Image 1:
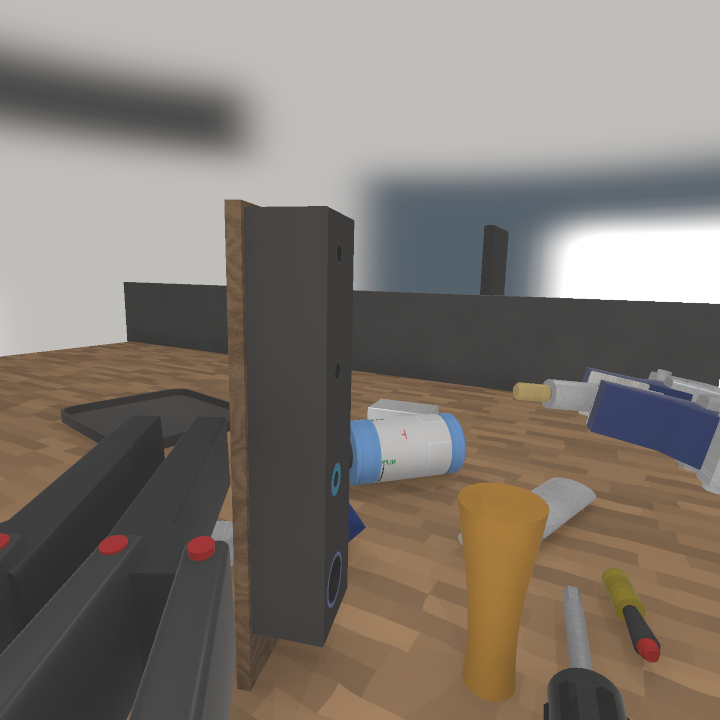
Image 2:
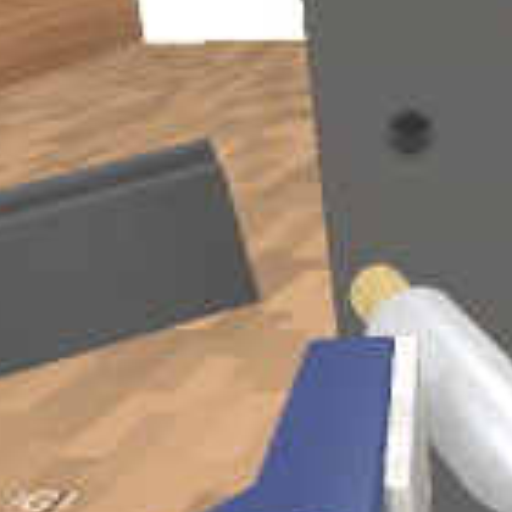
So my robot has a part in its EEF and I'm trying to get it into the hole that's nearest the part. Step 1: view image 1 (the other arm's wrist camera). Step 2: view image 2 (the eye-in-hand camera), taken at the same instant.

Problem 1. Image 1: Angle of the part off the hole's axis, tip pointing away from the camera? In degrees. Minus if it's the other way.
-21

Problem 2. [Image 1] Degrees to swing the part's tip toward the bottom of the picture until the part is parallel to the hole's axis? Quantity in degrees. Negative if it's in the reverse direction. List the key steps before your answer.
Tip at (515, 390)
20 mm back along its center line: (574, 396)
If it were straight, that would be at (584, 395)
The difference has a component of 1.3 px toward the bottom of the picture
At about 3.23 px/mm, that's 1.3 / 3.23 = 0.4 mm
Its tail end leans asin(0.4 / 20) = 1° that way, so its tip points toward the top of the picture
=> 1

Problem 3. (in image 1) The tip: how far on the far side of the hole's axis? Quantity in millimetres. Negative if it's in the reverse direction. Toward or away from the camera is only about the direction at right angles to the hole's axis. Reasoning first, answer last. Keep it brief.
Image 1: tip at (515, 390), hole at (337, 371)
Image 2: tip at (374, 288), hole at (410, 133)
Let g be the gap along the axis, d the offset away from image 1's camera, and s the offset downward in image 1
s ≈ 2.4 mm
In image 1 it looks 55.8 mm out along the axis: 0.96 g + 0.26 d = 55.8
In image 2 it looks -3.1 mm across the axis (right is positive): 0.99 d - 0.1 s = -3.1
Solving: g = 58.9 mm, d = -2.9 mm
=> -2.9

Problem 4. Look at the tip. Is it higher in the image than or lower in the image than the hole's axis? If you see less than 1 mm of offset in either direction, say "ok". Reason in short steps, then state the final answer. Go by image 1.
Tip at (515, 390), hole at (337, 371)
Gap along the axis ≈ 58.5 mm
Pushed straight in, it lands at (334, 378)
Its miss has a component of 7.2 px toward the bottom of the picture
Scale that way ≈ 2.93 px/mm
Offset = 7.2 / 2.93 = 2.5 mm
=> lower
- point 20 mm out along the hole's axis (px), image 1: (395, 374)
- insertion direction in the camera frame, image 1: [-0.97, -0.06, 0.22]
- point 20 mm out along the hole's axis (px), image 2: (409, 169)
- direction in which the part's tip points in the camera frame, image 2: [-0.37, -0.46, 0.81]
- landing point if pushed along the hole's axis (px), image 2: (388, 148)
